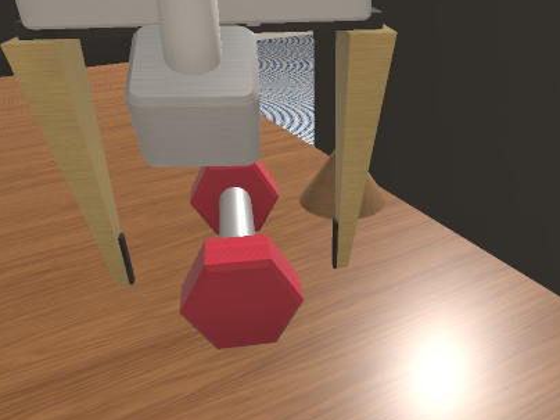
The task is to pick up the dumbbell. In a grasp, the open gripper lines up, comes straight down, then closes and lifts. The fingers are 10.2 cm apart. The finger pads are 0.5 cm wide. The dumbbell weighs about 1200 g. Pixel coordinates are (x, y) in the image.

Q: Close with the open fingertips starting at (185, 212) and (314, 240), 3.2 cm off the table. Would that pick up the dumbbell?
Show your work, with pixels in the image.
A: Way in: clear.
The fingers overlap it by 1.0 cm from their tips.
They meet a corner or a slope.
That's too steep for friction to hold.
Answer: No.
